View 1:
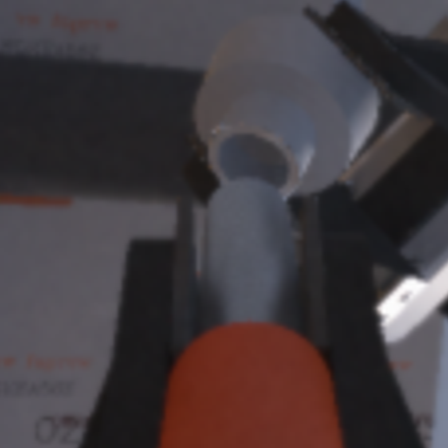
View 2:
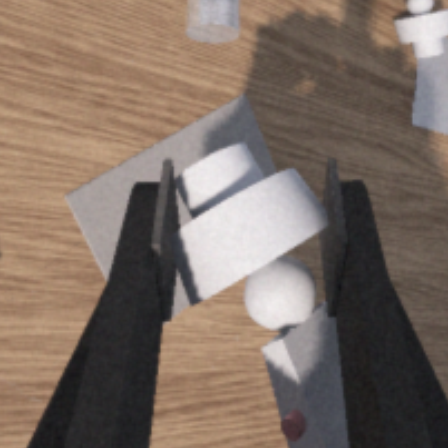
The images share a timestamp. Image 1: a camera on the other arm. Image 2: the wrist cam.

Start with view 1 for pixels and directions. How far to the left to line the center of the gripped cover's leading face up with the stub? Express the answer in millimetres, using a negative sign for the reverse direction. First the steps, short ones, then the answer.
Leading end at (253, 164), stub at (247, 218)
Gap along the axis ≈ 28.6 mm
Pushed straight on, it lands at (255, 225)
Its miss has a component of 7.5 px to the right
Scale that way ≈ 7.25 px/mm
Offset = 7.5 / 7.25 = 1.0 mm
So: 1.0
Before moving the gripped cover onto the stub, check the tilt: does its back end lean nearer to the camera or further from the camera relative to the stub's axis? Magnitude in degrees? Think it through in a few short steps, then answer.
Leading end at (253, 164)
30 mm back along its center line: (305, 68)
If it were straight, that would be at (251, 118)
The difference has a component of 53.4 px nearer to the camera
At about 5.11 px/mm, that's 53.4 / 5.11 = 10.5 mm
Its back end leans asin(10.5 / 30) = 20° that way, so its leading end points further from the camera
So: Nearer, 20°
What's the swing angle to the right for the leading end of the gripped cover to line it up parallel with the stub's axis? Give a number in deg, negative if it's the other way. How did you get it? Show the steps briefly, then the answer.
Leading end at (253, 164)
30 mm back along its center line: (305, 68)
If it were straight, that would be at (251, 118)
The difference has a component of 53.7 px to the right
At about 5.24 px/mm, that's 53.7 / 5.24 = 10.2 mm
Its back end leans asin(10.2 / 30) = 20° that way, so its leading end points to the left
So: 20
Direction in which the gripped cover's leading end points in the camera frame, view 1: [-0.31, 0.51, -0.80]
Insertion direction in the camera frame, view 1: [0.03, 0.19, -0.98]
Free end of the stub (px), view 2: (212, 33)
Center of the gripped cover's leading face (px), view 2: (209, 162)
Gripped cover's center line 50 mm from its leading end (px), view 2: (337, 395)
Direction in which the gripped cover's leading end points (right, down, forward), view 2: [-0.50, -0.84, 0.21]
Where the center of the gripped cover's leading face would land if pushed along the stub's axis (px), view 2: (212, 31)
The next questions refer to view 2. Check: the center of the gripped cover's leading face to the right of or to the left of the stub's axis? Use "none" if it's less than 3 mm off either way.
none
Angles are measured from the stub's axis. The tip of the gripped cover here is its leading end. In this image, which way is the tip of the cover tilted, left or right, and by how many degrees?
Left, 29 degrees
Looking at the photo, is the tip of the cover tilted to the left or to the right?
To the left.
